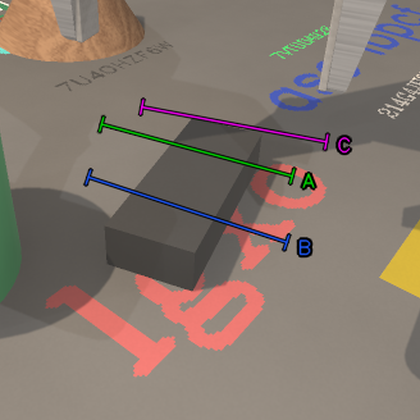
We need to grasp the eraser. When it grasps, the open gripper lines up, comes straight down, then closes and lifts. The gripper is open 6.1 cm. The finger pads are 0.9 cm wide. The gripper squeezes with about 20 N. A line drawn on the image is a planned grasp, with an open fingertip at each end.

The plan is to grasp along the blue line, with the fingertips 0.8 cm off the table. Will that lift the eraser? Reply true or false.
true
